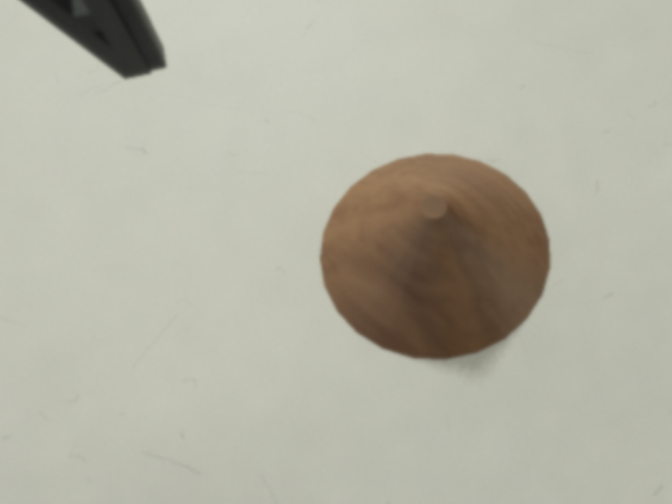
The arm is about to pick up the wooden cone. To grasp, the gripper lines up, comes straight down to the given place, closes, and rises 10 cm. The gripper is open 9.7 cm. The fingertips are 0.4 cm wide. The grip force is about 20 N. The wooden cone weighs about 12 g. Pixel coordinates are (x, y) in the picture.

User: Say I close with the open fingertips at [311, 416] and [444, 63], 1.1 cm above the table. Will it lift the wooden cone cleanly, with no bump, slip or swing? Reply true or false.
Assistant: false
